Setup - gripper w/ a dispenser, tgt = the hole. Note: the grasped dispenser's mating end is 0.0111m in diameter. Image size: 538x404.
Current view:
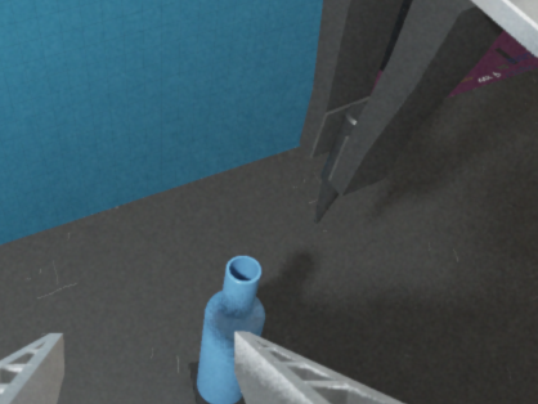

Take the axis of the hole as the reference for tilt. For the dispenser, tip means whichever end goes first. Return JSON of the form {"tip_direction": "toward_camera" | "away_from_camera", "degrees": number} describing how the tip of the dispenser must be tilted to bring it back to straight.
{"tip_direction": "toward_camera", "degrees": 4}
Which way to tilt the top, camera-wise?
Away from the camera.
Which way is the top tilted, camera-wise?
Toward the camera.
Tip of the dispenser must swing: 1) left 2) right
2
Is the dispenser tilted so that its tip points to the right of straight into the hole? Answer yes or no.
no
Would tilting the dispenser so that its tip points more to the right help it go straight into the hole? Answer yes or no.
yes
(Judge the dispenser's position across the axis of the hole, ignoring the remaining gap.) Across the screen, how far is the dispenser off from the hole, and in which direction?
27.5 mm to the right
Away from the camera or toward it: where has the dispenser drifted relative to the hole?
Away from it
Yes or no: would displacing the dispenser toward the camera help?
Yes
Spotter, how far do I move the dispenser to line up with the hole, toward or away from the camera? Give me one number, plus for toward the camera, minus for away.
+28.3 mm
